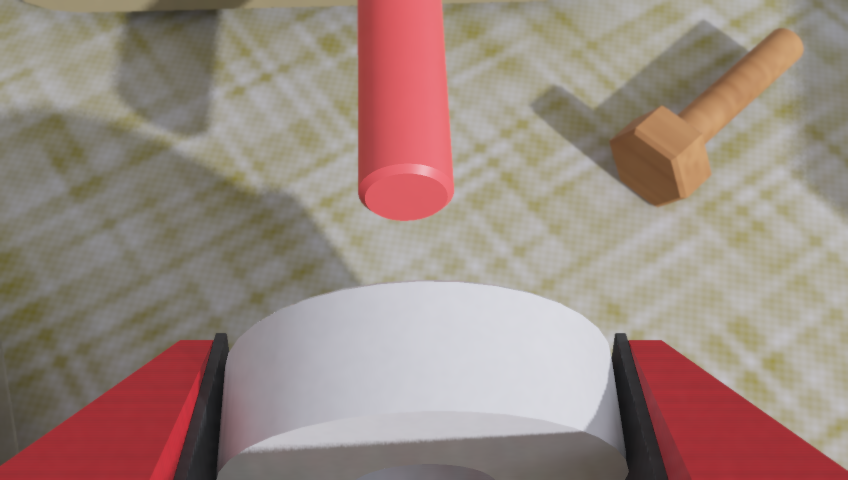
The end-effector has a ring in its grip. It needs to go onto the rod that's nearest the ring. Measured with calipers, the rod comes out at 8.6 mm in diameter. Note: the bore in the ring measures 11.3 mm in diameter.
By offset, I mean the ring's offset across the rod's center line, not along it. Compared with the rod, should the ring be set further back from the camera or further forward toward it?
Further forward
